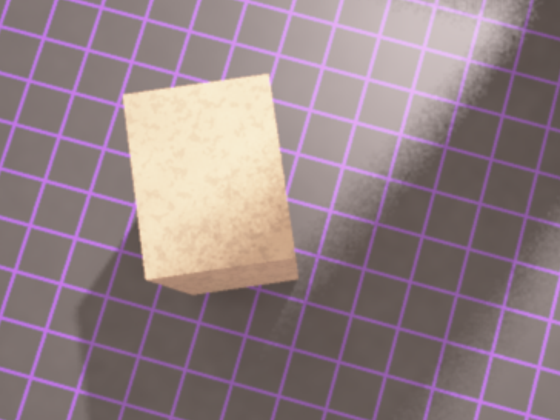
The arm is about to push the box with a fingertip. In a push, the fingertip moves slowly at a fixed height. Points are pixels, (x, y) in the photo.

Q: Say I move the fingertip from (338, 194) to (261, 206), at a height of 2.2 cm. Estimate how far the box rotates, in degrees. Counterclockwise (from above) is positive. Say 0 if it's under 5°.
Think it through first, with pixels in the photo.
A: In the photo, it goes mostly left.
The center of mass is at (224, 201). Projected to the push's height, it's at (230, 210).
The push's line passes through the center of mass.
Pushing left, through the center of mass, slides it with almost no turn.
Answer: 0
